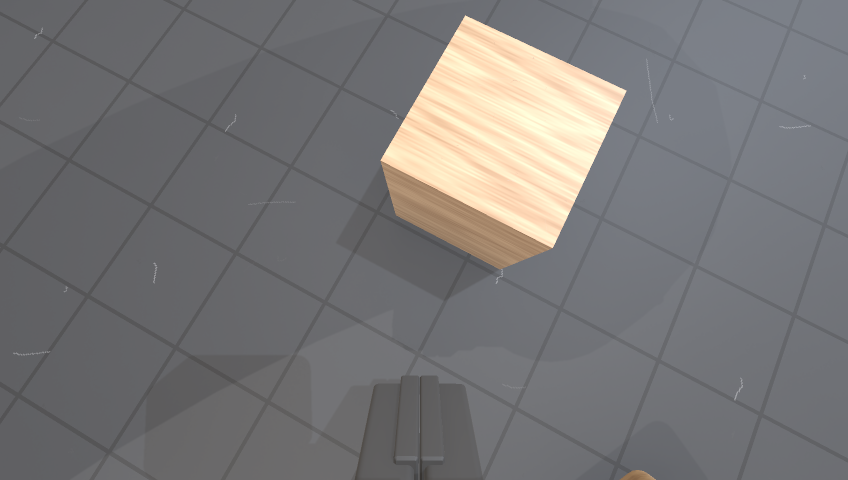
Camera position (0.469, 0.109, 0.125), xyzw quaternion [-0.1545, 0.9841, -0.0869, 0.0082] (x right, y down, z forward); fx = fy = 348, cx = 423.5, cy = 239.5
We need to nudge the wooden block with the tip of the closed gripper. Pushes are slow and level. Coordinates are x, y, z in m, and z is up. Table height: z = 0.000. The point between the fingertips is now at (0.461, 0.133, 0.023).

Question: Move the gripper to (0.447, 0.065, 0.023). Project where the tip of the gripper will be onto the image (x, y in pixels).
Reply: (534, 186)

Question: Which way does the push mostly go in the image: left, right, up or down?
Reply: up

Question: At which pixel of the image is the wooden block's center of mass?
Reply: (485, 166)

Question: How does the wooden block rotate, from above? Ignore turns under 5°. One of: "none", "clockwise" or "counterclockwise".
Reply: counterclockwise
